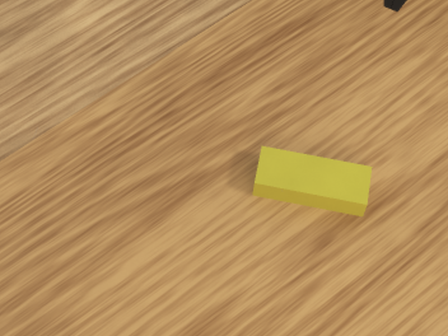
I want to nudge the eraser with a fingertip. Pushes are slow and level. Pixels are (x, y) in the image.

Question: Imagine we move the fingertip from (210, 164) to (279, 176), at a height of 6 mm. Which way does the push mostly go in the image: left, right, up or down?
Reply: right

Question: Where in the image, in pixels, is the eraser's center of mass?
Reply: (311, 181)

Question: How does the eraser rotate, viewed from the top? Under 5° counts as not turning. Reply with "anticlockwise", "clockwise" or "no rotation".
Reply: no rotation
